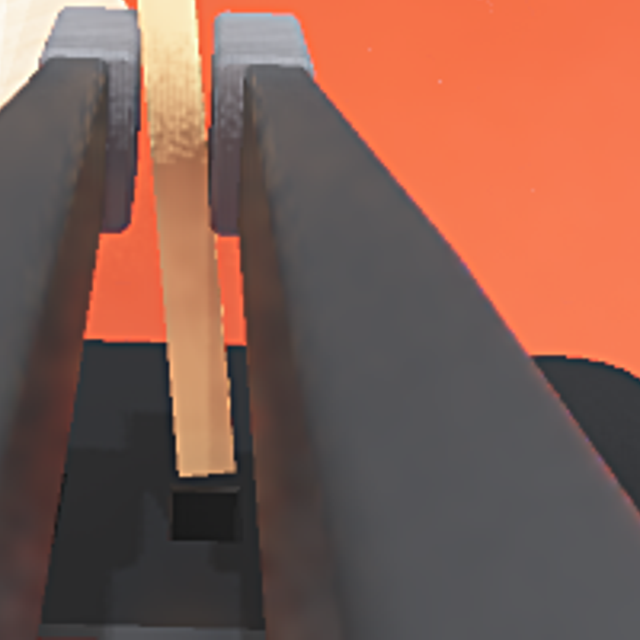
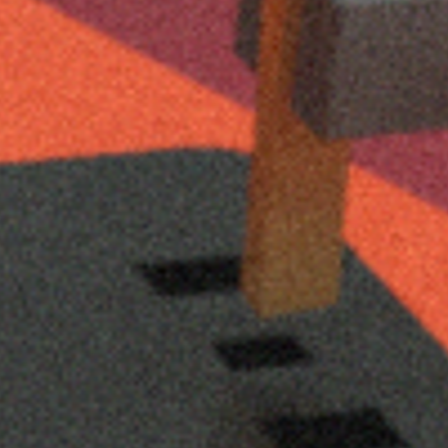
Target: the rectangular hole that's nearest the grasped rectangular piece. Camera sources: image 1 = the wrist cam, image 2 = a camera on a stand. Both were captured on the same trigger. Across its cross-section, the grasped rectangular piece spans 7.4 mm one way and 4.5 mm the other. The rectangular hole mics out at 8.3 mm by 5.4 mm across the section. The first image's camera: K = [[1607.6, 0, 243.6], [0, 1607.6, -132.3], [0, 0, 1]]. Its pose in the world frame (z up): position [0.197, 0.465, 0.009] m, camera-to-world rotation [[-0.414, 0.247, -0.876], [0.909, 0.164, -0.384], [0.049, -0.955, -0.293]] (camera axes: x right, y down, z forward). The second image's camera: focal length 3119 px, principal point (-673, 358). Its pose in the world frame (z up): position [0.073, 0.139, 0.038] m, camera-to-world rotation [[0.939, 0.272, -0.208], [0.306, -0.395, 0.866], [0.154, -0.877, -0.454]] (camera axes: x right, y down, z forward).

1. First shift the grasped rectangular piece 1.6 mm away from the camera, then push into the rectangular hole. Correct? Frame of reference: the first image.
Not yet. Swing the grasped rectangular piece's tail end 7° right and 5° towards the camera, pivoting on its leading end. Then make that move, and slide it straight in.
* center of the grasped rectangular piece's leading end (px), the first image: (206, 456)
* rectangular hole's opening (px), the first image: (205, 512)
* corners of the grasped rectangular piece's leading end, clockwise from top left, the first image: (179, 442), (233, 437), (235, 471), (178, 477)
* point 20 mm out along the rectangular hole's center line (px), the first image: (215, 279)
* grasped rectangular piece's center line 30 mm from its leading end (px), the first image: (175, 90)
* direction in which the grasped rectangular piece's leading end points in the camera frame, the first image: [0.09, 1.00, 0.01]
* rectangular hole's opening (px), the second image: (264, 351)
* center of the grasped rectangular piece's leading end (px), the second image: (288, 297)
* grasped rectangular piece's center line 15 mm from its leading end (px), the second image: (300, 163)
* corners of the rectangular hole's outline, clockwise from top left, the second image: (211, 341), (296, 334), (319, 361), (233, 369)
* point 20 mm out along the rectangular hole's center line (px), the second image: (288, 158)
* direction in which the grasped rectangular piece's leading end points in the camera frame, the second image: [0.11, 0.80, 0.60]
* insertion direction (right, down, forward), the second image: [0.04, 0.88, 0.48]
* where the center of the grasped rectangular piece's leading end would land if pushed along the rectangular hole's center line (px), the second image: (281, 350)
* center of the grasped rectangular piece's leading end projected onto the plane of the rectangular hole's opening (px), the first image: (203, 522)
